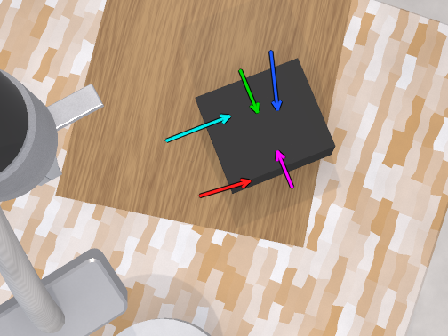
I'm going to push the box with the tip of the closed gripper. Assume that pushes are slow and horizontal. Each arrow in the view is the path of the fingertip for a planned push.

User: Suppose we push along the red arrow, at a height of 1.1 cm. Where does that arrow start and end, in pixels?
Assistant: From (200, 195) to (249, 181)

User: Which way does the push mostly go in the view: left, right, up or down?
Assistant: right

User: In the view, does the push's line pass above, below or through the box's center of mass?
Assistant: Below it

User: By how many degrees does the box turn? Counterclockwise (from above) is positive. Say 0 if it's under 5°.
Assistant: 19
